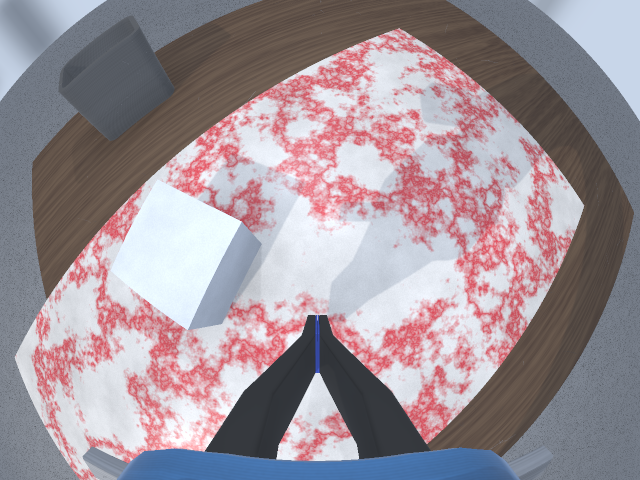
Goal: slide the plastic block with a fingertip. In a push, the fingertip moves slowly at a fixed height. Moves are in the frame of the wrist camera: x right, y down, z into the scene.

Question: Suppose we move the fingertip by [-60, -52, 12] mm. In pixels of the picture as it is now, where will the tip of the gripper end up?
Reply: [222, 242]

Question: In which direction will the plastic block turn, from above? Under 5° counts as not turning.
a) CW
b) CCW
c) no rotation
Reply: b
